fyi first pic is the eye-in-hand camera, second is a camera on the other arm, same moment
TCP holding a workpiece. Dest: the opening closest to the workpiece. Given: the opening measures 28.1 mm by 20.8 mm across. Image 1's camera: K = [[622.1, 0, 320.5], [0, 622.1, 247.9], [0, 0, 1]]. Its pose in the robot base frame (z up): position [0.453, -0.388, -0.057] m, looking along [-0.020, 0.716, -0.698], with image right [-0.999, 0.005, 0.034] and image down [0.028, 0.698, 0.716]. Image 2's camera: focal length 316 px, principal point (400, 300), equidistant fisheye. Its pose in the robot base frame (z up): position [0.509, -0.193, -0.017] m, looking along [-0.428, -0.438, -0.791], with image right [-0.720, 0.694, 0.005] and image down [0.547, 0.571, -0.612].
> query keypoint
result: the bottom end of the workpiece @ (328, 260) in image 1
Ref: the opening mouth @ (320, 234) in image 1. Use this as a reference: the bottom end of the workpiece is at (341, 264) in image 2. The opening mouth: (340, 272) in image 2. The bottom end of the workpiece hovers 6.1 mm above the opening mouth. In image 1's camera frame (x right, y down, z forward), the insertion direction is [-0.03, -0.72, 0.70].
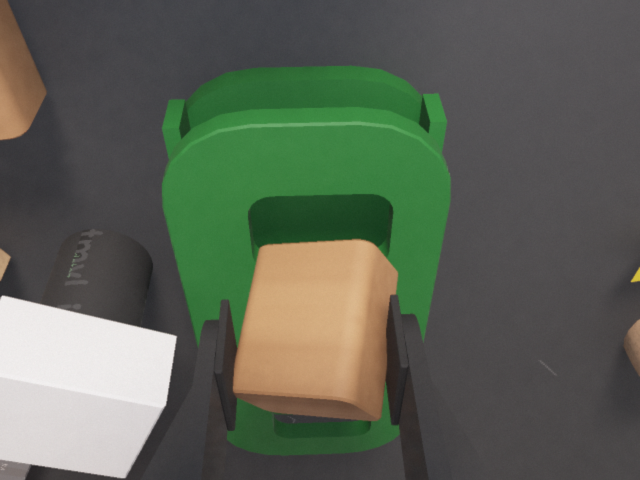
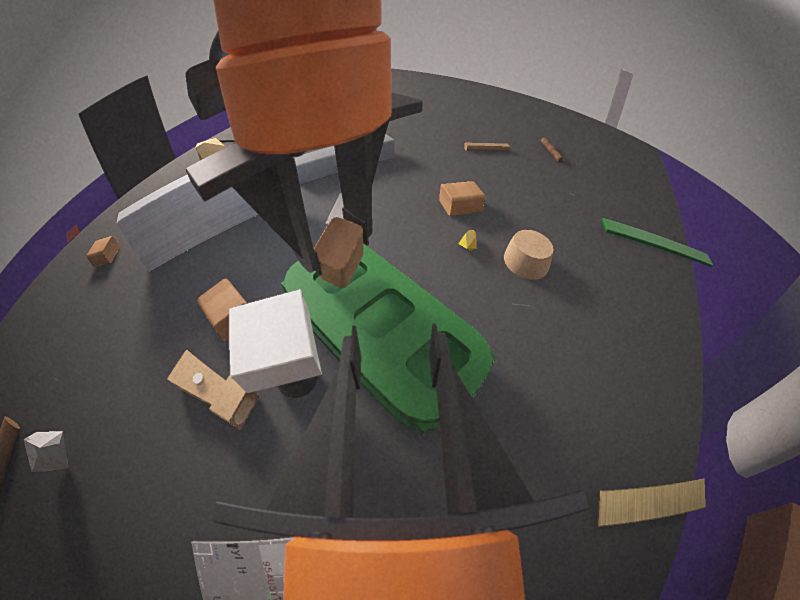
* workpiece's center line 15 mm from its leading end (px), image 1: (316, 334)
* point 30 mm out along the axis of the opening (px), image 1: (327, 361)
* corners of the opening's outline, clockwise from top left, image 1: (245, 197), (395, 193), (387, 268), (254, 271)
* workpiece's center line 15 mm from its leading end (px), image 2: (339, 253)
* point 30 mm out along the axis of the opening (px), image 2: (332, 231)
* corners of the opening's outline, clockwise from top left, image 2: (309, 275), (348, 251), (371, 269), (330, 296)
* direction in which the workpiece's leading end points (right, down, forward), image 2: [-0.10, 0.26, 0.96]
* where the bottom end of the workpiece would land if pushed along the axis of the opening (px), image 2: (343, 272)
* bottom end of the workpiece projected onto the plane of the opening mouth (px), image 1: (327, 238)
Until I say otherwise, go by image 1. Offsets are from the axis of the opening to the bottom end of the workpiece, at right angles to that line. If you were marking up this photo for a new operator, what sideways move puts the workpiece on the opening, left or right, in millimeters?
Left, 1.3 mm
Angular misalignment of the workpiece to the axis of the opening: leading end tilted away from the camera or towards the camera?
towards
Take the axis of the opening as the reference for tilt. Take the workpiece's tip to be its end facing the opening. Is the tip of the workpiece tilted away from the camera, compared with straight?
No
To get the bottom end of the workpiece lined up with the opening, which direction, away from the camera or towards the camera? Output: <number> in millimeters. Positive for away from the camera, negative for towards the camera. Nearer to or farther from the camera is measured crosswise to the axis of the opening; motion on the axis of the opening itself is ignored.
-1.0
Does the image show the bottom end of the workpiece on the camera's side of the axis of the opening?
no
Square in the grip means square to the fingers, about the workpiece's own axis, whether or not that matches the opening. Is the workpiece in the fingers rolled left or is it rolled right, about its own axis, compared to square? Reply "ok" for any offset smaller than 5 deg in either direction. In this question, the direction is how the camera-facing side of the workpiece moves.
left
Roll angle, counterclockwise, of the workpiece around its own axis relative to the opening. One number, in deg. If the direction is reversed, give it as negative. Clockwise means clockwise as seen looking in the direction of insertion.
24
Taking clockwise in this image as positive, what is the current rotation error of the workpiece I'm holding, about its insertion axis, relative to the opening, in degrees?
-24°
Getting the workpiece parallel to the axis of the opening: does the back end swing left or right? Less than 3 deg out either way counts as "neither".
right
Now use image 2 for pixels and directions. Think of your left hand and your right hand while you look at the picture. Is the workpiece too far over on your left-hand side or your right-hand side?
It's too far over on the right-hand side.
